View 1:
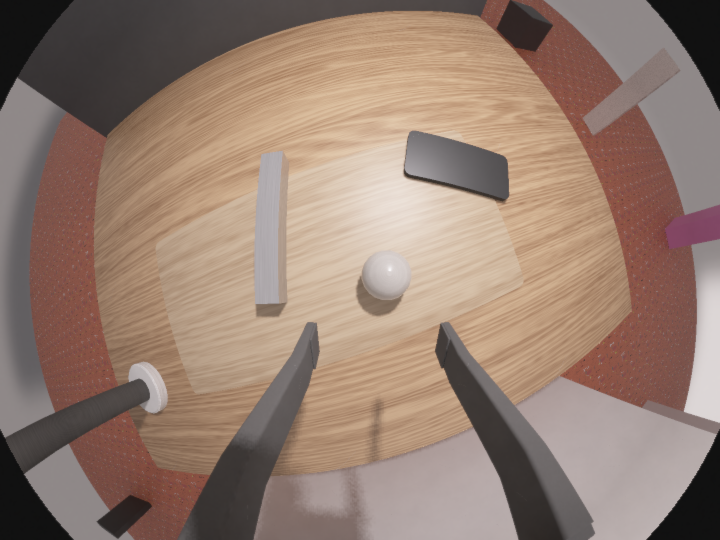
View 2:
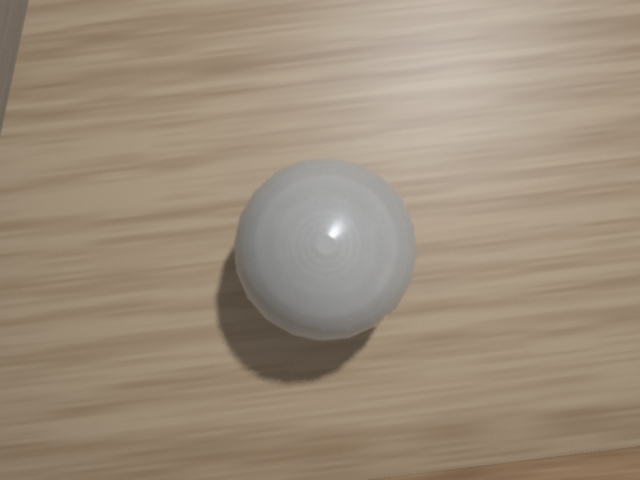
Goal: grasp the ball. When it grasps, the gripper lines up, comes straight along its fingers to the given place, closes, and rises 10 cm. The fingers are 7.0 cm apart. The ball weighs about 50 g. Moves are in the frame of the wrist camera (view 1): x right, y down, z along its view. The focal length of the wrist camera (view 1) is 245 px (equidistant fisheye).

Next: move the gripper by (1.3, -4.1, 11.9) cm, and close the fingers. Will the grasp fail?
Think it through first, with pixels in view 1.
Open fingertips: (349, 267) and (415, 268)
Their height above the table: 3.6 cm
Way in: clear.
The fingers overlap it by 2.2 cm from their tips.
Width at the pads: 5.2 cm
Once gripped, the pads press on it about 10° from head-on.
Weight: about 50 g
Center of mass: (386, 275)
The pads can hold that.
Answer: No.
